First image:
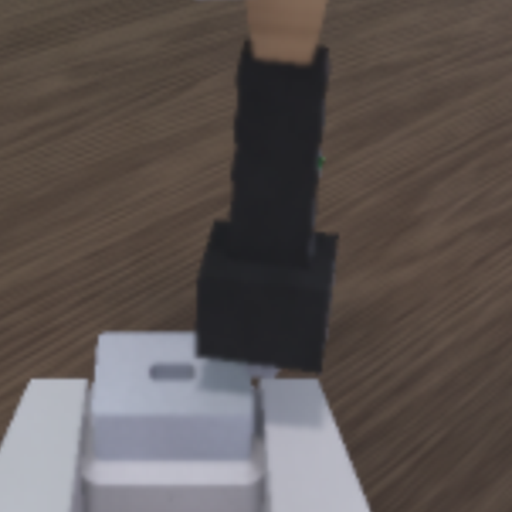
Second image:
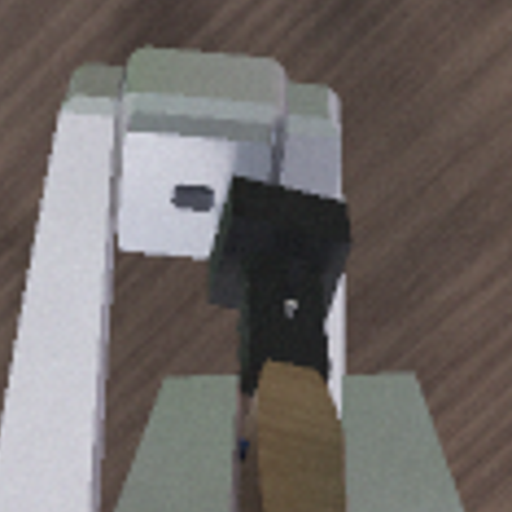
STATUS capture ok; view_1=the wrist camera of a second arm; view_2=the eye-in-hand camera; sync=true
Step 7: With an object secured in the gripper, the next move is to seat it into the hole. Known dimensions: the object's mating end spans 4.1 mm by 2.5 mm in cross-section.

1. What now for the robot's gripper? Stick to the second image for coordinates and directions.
Turn the object 9.5° counterclockwise, as seen from its tail end. Move the object 9 mm left and 1 mm toward the camera. Then slide it straight in.
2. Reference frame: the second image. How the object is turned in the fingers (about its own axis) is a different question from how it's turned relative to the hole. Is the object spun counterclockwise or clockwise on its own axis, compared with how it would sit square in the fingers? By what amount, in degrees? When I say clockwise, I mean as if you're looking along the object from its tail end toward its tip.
Can't tell exactly from this view: somewhere between 25.0° clockwise and 5.0° counterclockwise. I'd look again from closer, or from another side.
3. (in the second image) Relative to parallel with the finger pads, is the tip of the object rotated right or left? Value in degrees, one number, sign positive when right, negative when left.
-2.1
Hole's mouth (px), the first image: (172, 372)
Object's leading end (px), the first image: (261, 373)
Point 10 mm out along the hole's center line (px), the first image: (171, 289)
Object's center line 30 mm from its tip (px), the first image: (281, 106)
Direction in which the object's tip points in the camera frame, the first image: [-0.03, 0.78, 0.63]
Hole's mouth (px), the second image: (193, 198)
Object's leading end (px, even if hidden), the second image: (275, 210)
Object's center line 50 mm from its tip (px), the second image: (290, 479)
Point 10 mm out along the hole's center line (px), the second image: (188, 239)
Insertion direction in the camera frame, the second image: [-0.01, -0.50, 0.87]
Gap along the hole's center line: 0 mm
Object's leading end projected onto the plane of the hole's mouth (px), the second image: (275, 209)
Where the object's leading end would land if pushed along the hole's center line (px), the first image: (261, 374)
